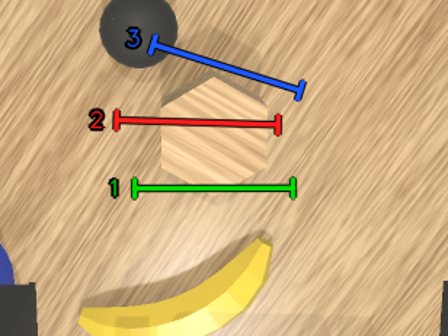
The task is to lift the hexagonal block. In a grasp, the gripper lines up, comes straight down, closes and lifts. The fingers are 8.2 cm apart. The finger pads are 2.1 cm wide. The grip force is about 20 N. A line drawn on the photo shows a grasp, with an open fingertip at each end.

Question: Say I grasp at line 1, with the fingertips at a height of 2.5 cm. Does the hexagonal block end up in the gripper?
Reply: No.
